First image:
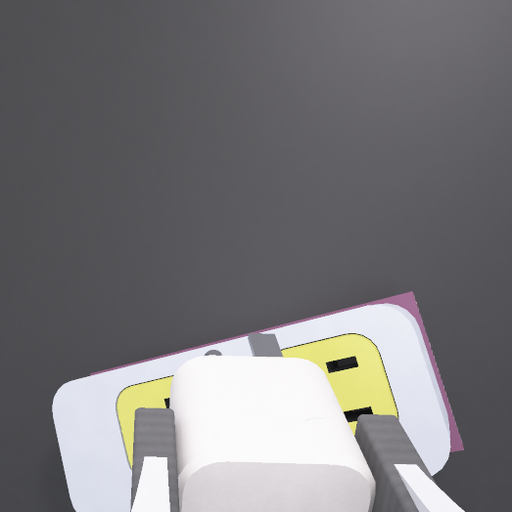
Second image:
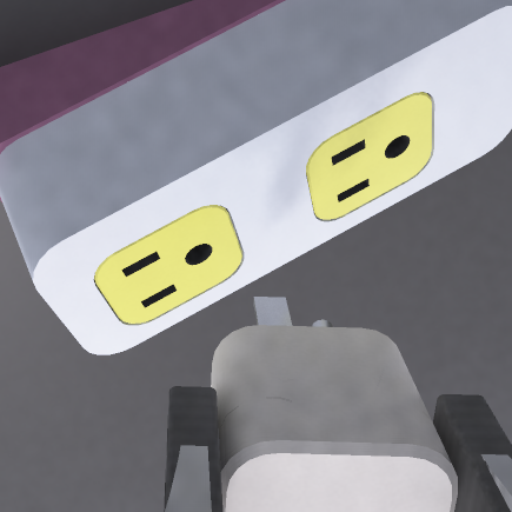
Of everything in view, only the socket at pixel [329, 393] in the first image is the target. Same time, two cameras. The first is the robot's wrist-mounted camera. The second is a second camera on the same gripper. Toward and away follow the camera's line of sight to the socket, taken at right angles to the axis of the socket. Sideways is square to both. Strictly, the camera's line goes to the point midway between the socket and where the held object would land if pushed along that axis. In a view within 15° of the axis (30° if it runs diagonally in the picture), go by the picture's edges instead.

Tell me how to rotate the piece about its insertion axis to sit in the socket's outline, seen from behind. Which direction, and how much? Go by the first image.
Counterclockwise, 22.6 degrees

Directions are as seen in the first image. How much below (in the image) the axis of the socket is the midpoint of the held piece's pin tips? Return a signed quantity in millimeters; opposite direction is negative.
-9.7

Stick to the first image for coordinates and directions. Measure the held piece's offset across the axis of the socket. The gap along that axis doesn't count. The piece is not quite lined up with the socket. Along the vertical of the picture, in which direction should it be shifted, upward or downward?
Downward

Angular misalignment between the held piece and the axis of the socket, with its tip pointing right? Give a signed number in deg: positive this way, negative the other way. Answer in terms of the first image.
-21.8

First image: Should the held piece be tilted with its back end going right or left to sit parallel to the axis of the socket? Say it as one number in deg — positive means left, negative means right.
21.8

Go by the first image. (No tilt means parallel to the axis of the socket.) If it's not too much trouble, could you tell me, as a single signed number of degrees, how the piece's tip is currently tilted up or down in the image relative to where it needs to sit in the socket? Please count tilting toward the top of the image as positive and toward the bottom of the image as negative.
+25.3°

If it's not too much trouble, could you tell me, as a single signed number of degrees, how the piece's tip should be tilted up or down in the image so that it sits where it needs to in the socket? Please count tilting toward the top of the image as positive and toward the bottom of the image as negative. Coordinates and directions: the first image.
-25.3°
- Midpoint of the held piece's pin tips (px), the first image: (237, 357)
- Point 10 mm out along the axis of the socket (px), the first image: (322, 399)
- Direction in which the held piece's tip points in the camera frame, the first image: [0.01, -0.36, 0.93]
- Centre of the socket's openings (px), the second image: (173, 268)
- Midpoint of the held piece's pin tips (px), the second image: (292, 327)
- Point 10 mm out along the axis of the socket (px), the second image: (193, 306)
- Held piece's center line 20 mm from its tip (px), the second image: (306, 386)
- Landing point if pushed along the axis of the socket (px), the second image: (253, 268)
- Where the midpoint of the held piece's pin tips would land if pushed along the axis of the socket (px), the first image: (255, 352)
